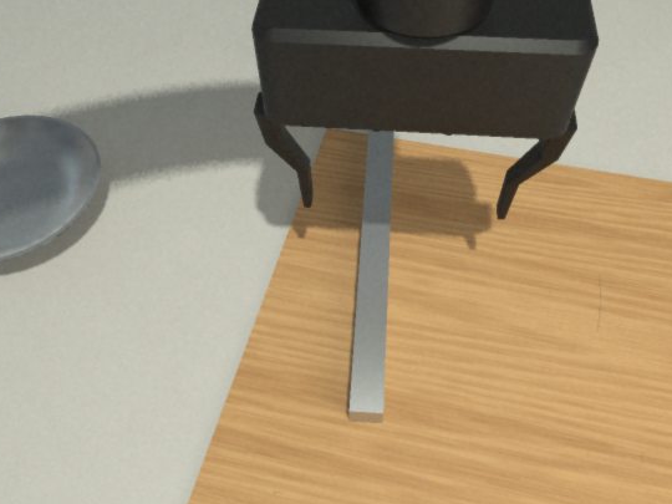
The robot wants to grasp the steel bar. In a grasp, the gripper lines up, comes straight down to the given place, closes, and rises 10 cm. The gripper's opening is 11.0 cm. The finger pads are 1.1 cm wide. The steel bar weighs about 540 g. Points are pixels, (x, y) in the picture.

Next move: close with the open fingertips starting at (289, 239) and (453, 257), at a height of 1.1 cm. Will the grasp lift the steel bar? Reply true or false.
true
